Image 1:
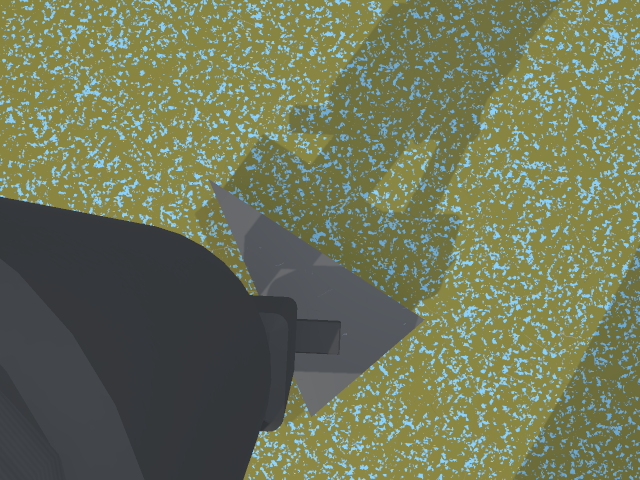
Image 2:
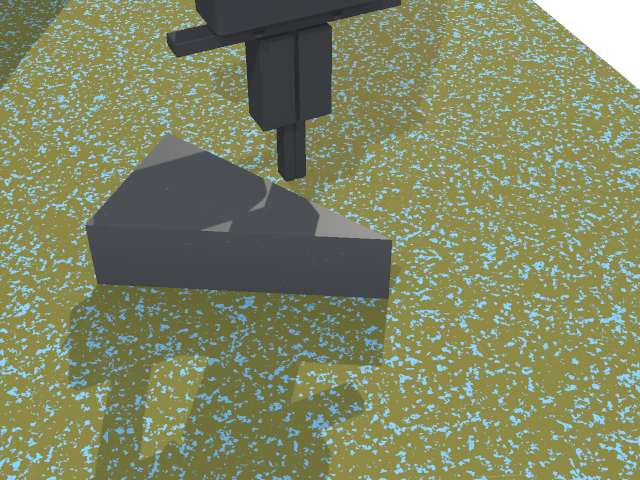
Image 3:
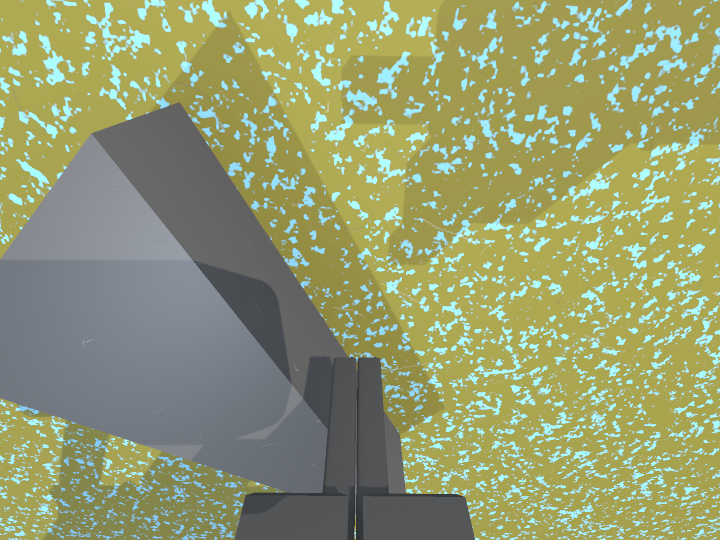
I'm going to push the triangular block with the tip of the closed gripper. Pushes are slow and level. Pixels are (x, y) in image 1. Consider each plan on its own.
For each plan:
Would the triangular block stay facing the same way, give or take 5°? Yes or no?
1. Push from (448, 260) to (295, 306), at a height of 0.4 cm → No
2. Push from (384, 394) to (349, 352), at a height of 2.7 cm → Yes
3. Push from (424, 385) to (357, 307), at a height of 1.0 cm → No
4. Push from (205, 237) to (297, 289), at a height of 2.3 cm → No
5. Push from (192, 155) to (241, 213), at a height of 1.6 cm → Yes
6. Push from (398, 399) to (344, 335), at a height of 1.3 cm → Yes
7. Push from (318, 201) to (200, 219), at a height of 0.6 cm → No
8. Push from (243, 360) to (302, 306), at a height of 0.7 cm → Yes
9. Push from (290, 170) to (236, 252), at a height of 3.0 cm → No
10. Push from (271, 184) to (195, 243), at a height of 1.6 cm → No
